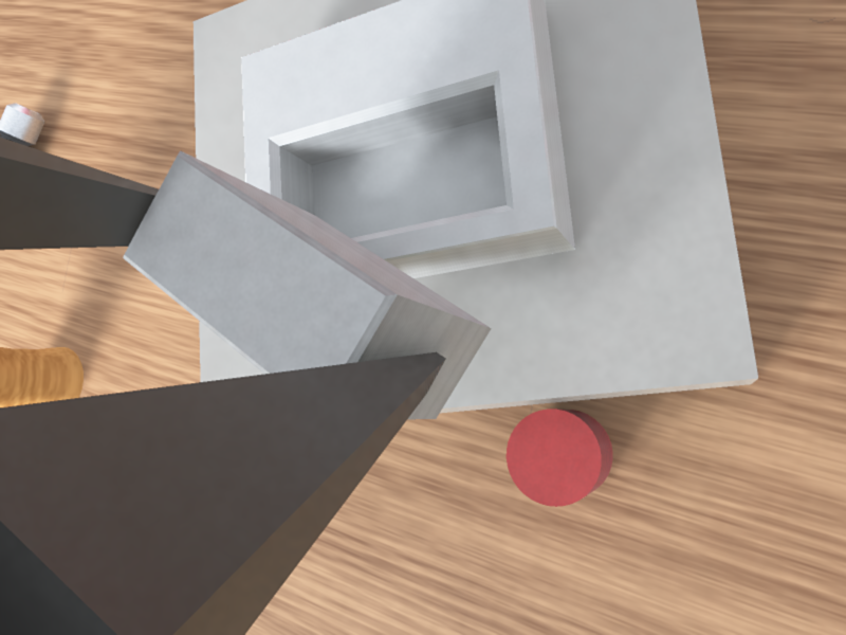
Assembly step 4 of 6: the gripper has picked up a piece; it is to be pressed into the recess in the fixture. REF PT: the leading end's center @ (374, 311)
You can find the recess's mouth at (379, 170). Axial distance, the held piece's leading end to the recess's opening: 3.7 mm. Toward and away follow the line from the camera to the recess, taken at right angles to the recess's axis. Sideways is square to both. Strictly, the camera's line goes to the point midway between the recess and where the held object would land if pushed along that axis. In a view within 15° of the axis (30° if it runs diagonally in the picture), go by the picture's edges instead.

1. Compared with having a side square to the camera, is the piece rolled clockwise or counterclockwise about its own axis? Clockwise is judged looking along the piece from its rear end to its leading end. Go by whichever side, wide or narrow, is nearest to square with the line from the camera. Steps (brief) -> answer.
Across its leading end, its midline runs from (352, 349) to (397, 272)
Square to the camera, that would run from (361, 354) to (386, 268)
So it's rolled about 16° clockwise
Answer: clockwise

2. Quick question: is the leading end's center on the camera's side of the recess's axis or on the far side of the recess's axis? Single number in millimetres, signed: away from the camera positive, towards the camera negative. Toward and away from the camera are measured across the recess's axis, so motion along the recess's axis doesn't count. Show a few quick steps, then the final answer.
Leading end at (374, 311), recess at (379, 170)
Gap along the axis ≈ 3.7 mm
Pushed straight in, it lands at (382, 313)
Its miss has a component of 66.7 px towards the camera
Scale that way ≈ 3.91 px/mm
Offset = 66.7 / 3.91 = 17.1 mm
Answer: -17.1

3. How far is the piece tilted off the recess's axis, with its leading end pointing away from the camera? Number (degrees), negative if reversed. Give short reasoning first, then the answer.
Leading end at (374, 311)
30 mm back along its center line: (292, 287)
If it were straight, that would be at (293, 287)
The difference has a component of 1.1 px away from the camera
At about 4.84 px/mm, that's 1.1 / 4.84 = 0.2 mm
Its rear end leans asin(0.2 / 30) = 0° that way
Answer: 0

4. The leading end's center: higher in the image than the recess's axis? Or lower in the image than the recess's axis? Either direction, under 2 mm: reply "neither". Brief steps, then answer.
Leading end at (374, 311), recess at (379, 170)
Gap along the axis ≈ 3.7 mm
Pushed straight in, it lands at (382, 313)
Its miss has a component of 126.5 px down in the image
Scale that way ≈ 4.53 px/mm
Offset = 126.5 / 4.53 = 27.9 mm
Answer: lower

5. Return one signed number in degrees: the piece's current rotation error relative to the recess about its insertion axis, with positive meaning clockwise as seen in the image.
39

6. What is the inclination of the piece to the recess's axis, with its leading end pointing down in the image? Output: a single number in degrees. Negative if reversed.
0

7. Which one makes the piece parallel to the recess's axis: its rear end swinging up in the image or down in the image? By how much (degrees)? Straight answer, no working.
0 deg

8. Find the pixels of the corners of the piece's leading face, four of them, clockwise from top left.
(319, 222), (486, 330), (436, 412), (278, 295)

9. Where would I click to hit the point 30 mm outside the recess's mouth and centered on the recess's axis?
(305, 116)

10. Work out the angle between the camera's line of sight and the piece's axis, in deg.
29 deg

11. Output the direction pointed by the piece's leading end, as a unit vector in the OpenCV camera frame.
[0.41, 0.13, 0.90]
